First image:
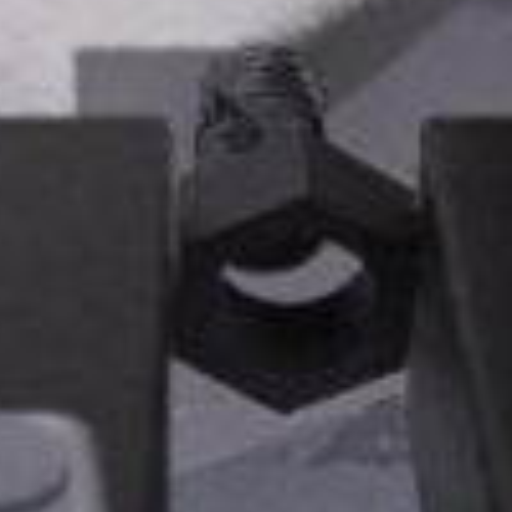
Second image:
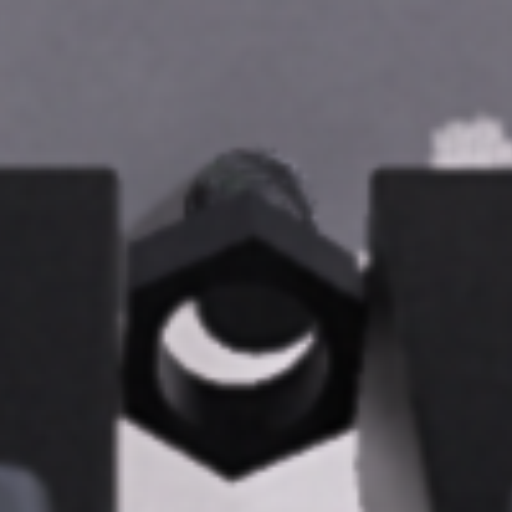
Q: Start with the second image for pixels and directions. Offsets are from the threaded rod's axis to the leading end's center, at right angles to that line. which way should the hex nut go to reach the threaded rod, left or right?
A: right
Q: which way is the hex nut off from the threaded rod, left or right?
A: left
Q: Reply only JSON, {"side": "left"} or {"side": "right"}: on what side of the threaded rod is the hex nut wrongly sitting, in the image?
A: {"side": "left"}
